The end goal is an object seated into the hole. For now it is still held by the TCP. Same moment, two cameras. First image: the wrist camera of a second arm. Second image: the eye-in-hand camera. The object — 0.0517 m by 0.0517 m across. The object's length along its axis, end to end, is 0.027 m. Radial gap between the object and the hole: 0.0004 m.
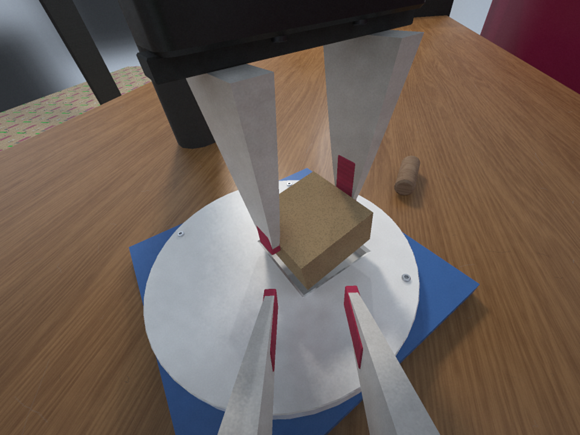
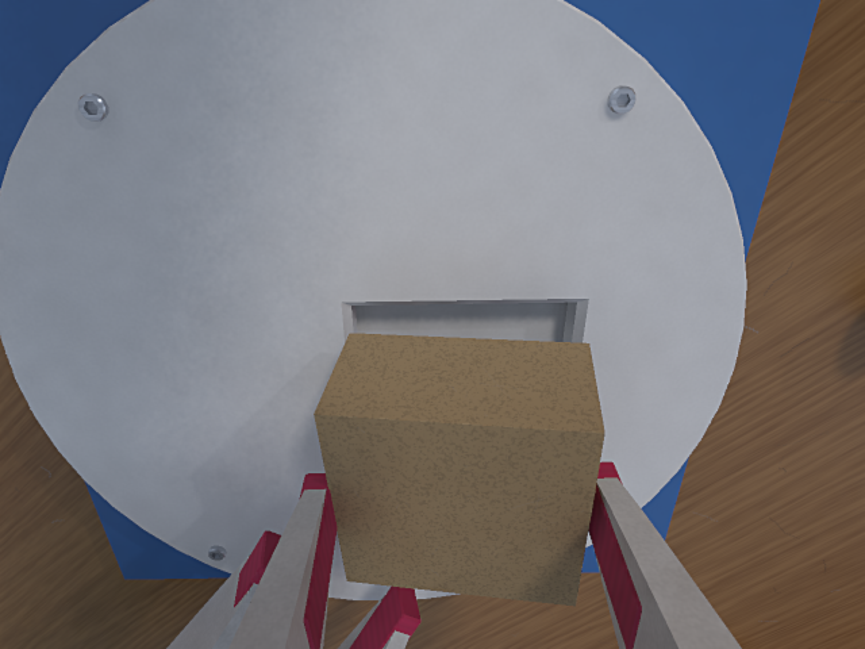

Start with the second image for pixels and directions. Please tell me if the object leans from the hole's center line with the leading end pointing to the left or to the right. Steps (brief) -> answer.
Leading end at [466, 426]
20 mm back along its center line: [459, 492]
If it were straight, that would be at [473, 488]
The difference has a component of 15.2 px to the left
At about 4.76 px/mm, that's 15.2 / 4.76 = 3.2 mm
Its rear end leans asin(3.2 / 20) = 9° that way, so its leading end points to the right
So: right
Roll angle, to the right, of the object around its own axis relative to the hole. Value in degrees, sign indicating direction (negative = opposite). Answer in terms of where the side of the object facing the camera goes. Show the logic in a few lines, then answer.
Across its leading end, its midline runs from [361, 419] to [577, 433]
Matched to the hole, that would run from [361, 417] to [576, 436]
So it's rolled about 2° to the left
So: -2
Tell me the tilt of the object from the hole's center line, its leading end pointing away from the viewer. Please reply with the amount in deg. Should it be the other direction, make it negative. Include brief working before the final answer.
Leading end at [466, 426]
20 mm back along its center line: [459, 492]
If it were straight, that would be at [473, 488]
The difference has a component of 3.0 px away from the viewer
At about 3.44 px/mm, that's 3.0 / 3.44 = 0.9 mm
Its rear end leans asin(0.9 / 20) = 3° that way, so its leading end points toward the viewer
So: -3
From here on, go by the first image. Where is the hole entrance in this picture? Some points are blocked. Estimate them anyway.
[311, 246]
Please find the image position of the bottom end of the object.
[313, 238]
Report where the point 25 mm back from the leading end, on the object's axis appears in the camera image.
[308, 214]
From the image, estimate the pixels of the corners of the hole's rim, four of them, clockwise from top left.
[260, 241], [317, 210], [367, 251], [303, 293]
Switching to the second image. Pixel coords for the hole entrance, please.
[462, 399]
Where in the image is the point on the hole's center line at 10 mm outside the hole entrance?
[465, 425]
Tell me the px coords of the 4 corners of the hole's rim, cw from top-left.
[350, 309], [579, 306], [555, 475], [364, 478]
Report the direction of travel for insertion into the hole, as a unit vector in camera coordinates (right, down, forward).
[-0.01, -0.49, 0.87]
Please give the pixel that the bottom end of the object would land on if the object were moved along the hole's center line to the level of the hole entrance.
[463, 403]
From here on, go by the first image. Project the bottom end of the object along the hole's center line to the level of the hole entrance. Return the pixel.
[313, 246]
